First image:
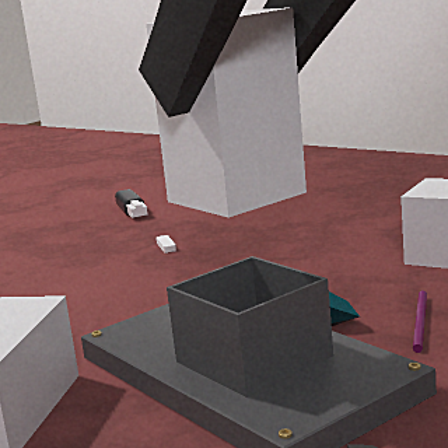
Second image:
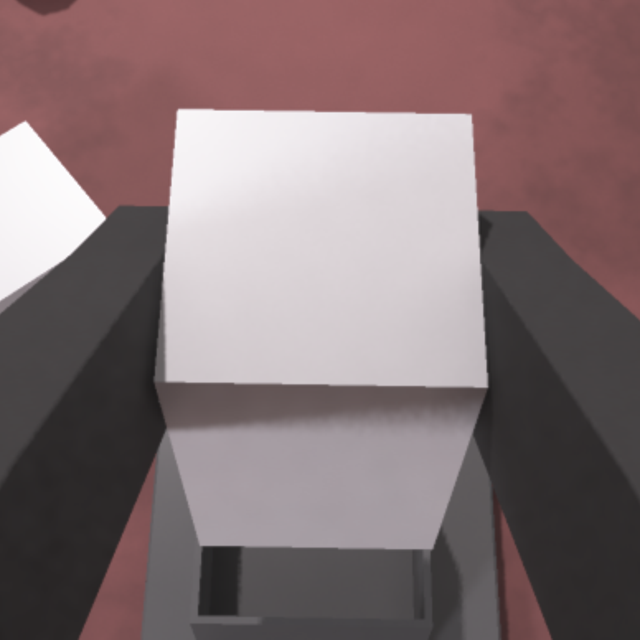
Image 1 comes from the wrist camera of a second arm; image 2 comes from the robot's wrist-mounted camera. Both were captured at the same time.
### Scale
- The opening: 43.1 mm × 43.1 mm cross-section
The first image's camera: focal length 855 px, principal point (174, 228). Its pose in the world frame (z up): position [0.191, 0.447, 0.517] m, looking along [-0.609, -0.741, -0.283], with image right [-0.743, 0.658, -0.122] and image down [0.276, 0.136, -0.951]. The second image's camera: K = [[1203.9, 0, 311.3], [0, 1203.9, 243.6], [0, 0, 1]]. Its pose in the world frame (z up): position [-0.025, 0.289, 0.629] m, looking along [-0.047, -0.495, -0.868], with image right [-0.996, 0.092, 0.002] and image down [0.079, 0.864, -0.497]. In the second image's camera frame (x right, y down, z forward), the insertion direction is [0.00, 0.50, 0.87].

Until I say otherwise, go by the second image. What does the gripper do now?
It's lined up and straight, so push it straight in.
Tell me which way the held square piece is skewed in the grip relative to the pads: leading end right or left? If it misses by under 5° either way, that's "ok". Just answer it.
ok
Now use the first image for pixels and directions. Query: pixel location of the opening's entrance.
(245, 283)
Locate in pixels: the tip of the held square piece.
(236, 197)
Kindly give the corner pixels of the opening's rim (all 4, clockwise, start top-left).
(171, 287), (251, 257), (322, 278), (238, 312)
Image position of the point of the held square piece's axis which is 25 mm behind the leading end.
(229, 134)
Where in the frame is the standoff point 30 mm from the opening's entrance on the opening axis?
(238, 211)
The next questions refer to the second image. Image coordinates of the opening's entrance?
(313, 506)
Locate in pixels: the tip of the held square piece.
(317, 437)
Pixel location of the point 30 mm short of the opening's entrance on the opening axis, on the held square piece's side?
(313, 454)
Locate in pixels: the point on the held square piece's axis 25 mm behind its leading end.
(319, 380)
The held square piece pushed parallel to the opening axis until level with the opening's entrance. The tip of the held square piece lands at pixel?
(316, 500)
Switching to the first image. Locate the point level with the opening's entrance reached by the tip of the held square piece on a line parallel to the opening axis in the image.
(245, 281)
